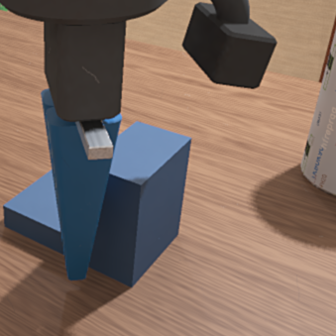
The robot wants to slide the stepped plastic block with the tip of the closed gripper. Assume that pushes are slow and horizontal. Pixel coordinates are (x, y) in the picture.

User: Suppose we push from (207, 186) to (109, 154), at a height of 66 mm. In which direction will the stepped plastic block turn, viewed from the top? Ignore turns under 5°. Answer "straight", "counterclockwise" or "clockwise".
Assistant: clockwise
